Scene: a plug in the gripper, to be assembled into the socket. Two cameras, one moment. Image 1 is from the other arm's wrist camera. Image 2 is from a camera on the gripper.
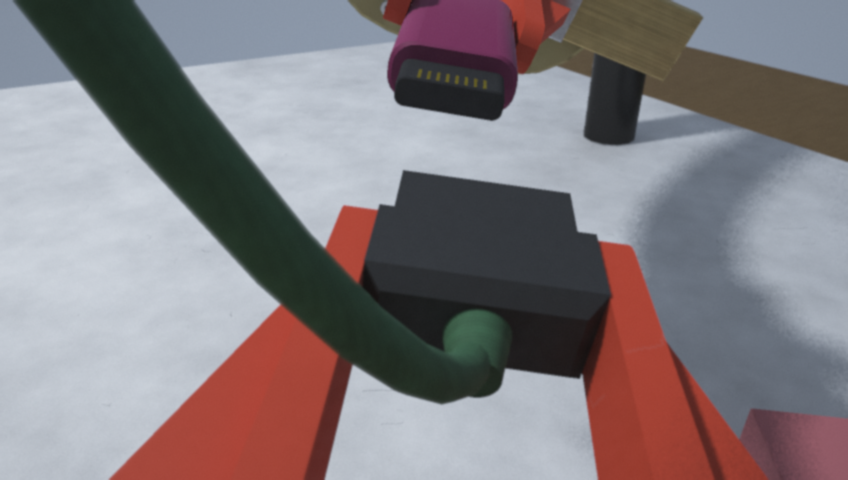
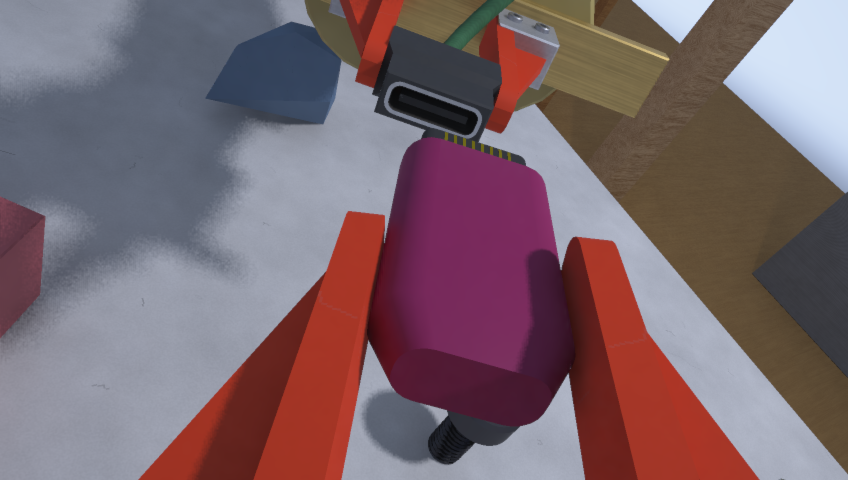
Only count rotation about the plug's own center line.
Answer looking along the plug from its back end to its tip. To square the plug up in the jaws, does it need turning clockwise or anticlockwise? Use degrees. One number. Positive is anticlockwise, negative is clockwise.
+12
